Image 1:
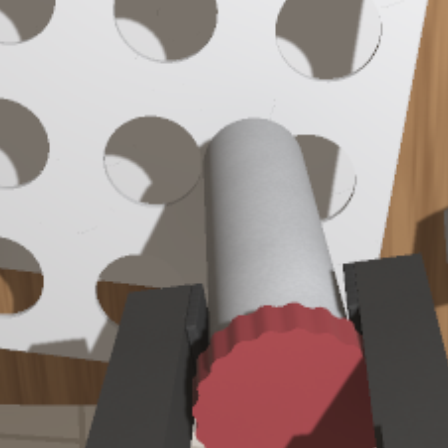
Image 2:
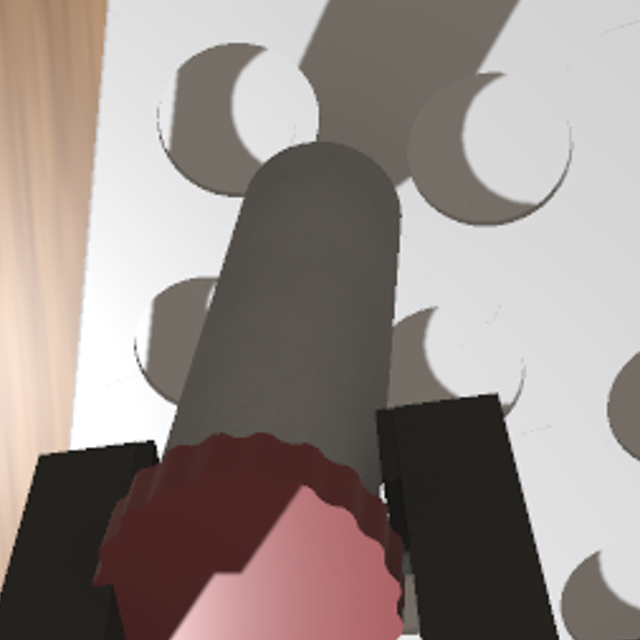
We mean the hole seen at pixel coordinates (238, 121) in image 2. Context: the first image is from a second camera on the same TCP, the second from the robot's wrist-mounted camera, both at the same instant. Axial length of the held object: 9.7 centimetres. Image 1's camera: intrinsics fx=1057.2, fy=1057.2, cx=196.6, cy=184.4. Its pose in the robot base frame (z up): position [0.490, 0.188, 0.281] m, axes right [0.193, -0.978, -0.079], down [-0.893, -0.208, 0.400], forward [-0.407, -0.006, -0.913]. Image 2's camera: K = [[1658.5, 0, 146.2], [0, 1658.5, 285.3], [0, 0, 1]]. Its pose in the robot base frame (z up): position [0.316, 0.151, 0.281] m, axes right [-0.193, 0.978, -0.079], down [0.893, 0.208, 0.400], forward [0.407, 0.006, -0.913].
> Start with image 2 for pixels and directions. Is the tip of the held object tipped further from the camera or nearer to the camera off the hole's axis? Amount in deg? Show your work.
Tip at [321, 214]
50 mm back along its center line: [291, 372]
If it were straight, that would be at [329, 369]
The difference has a component of 4.4 px further from the camera
At about 7.73 px/mm, that's 4.4 / 7.73 = 0.6 mm
Its rear end leans asin(0.6 / 50) = 1° that way, so its tip points nearer to the camera
=> nearer, 1°

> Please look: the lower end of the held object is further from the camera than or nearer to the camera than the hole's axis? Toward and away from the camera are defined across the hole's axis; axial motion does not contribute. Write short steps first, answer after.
Image 2: tip at [321, 214], hole at [238, 121]
Image 1: tip at [252, 163], hole at [305, 181]
Let g be the gap along the axis, d the offset away from image 2's camera, and s the offset to the right in image 2
s ≈ 12.4 mm
In image 2 it looks 12.1 mm out along the axis: 0.31 g + 0.95 d - 0.08 s = 12.1
In image 1 it looks -4.4 mm out along the axis: 0.4 g - 0.92 d - 0.06 s = -4.4
Solving: g = 12.9 mm, d = 9.6 mm
=> further

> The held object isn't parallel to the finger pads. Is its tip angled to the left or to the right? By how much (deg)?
right, 5°

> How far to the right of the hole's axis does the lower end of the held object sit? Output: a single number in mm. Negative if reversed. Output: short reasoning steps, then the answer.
Tip at [321, 214], hole at [238, 121]
Gap along the axis ≈ 12.8 mm
Pushed straight in, it lands at [320, 183]
Its miss has a component of 83.2 px to the right
Scale that way ≈ 6.71 px/mm
Offset = 83.2 / 6.71 = 12.4 mm
=> 12.4

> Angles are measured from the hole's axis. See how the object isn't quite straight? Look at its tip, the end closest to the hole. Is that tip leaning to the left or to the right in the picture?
Right

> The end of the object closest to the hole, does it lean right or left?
It leans right.
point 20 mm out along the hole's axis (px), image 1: [306, 216]
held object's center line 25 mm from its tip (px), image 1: [259, 208]
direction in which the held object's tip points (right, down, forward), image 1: [-0.01, -0.39, 0.92]
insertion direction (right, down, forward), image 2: [0.08, -0.40, 0.91]
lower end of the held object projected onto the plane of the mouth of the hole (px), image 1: [254, 143]

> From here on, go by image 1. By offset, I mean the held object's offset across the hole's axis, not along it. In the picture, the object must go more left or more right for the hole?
More right
